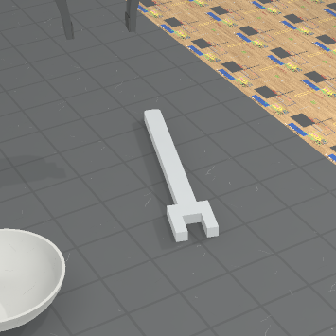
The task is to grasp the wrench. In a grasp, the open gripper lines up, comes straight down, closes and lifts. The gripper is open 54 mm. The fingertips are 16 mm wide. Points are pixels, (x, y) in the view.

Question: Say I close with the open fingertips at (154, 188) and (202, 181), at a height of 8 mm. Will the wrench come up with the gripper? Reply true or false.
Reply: true
